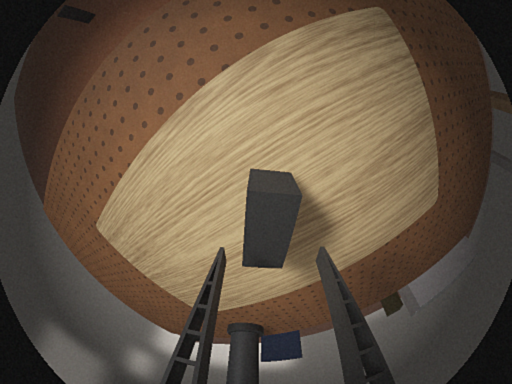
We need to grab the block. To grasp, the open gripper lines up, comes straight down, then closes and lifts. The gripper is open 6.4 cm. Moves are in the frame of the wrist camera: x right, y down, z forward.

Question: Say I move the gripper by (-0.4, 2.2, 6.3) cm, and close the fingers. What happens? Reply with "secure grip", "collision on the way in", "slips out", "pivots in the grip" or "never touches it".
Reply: never touches it
